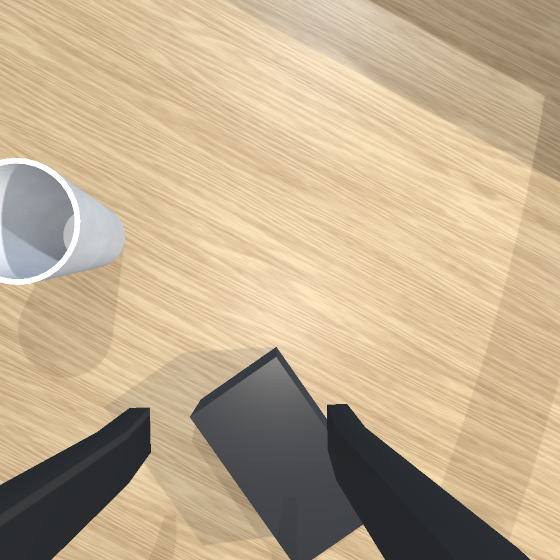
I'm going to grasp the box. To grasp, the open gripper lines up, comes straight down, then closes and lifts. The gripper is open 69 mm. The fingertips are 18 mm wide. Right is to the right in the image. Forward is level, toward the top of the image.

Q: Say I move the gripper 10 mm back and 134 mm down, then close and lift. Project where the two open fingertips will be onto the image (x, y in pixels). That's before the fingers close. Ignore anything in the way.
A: (209, 371) and (304, 369)

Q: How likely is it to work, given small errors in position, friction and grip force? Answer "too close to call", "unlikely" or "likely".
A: unlikely
